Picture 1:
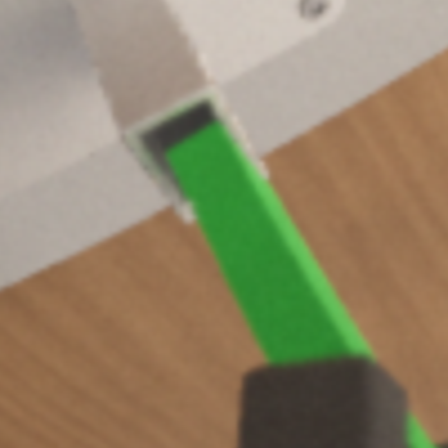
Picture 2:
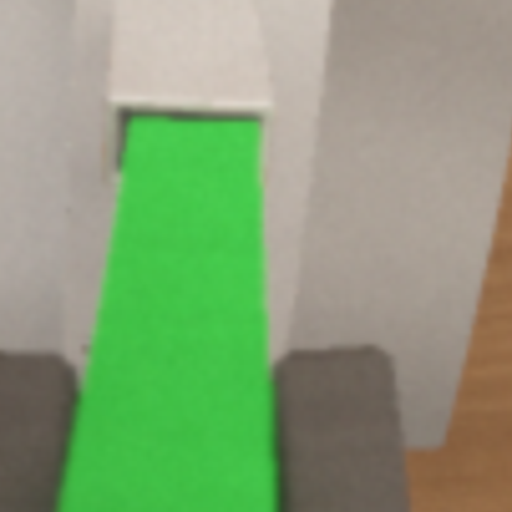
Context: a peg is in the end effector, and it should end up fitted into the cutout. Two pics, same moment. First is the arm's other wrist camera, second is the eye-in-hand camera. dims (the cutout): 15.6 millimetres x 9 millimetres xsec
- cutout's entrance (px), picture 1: (198, 159)
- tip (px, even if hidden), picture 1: (218, 168)
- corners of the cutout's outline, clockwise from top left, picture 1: (138, 138), (206, 101), (255, 178), (192, 212)
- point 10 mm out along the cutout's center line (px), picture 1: (227, 215)
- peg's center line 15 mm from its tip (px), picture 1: (262, 250)
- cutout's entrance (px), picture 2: (187, 148)
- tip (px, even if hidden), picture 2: (195, 145)
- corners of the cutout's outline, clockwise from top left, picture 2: (119, 110), (260, 116), (253, 182), (116, 177)
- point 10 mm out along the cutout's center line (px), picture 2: (189, 194)
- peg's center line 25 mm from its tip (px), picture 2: (187, 275)
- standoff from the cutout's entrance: 2.1 mm
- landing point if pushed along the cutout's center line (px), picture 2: (194, 136)
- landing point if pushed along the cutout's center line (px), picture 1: (212, 156)

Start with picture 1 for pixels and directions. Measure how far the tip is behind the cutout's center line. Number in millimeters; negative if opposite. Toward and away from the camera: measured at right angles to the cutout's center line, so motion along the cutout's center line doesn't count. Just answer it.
0.5

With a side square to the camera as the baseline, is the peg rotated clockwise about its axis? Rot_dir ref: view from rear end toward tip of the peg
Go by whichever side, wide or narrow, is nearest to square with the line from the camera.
no

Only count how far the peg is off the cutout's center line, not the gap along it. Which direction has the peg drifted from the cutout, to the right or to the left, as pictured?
It has drifted to the right.
